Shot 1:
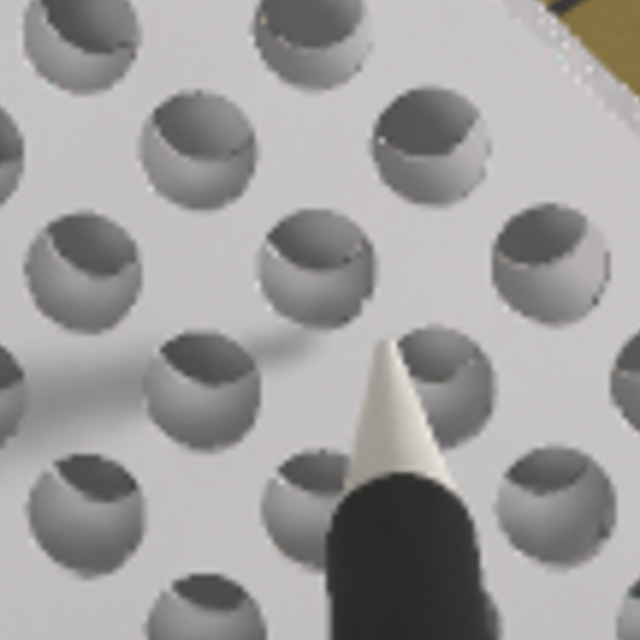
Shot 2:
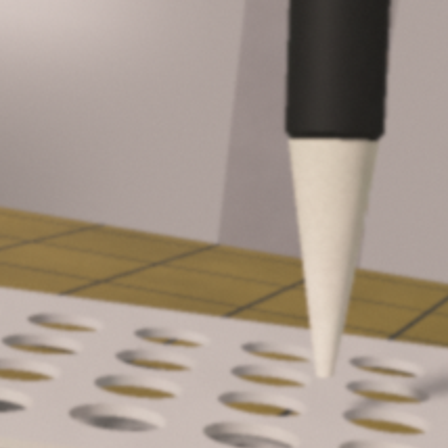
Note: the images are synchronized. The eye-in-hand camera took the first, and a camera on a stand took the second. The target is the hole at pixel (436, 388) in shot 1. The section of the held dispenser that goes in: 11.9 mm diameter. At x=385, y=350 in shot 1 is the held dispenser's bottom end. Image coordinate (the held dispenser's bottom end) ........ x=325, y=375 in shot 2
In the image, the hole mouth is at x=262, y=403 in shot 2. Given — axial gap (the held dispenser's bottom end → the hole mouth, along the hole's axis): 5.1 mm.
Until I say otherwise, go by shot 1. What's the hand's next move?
Swing the held dispenser's back end 8° closer to the camera, pivoting on its tip. Shift the held dispenser 4.7 mm right and 6.4 mm farther from the camera. Then slide it straight in.
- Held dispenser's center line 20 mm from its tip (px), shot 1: x=395, y=464
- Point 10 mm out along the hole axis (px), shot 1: x=442, y=430
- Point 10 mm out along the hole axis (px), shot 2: x=271, y=332
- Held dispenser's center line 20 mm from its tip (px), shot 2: x=331, y=226
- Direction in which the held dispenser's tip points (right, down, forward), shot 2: [-0.03, 0.97, 0.22]
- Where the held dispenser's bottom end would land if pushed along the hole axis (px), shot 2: x=320, y=412
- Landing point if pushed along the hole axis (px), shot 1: x=383, y=331
